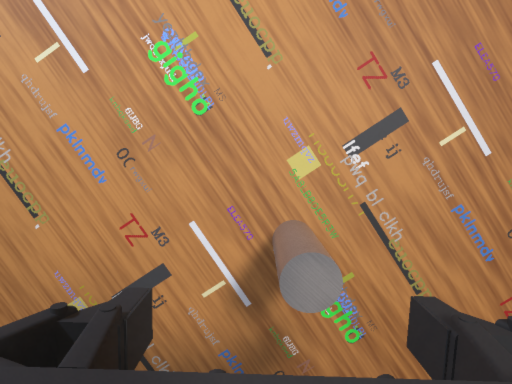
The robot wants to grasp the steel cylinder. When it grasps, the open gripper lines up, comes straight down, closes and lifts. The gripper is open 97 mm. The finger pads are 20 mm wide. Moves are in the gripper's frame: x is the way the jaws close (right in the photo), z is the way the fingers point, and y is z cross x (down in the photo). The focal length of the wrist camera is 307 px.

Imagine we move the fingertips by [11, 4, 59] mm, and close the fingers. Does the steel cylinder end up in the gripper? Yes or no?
Yes
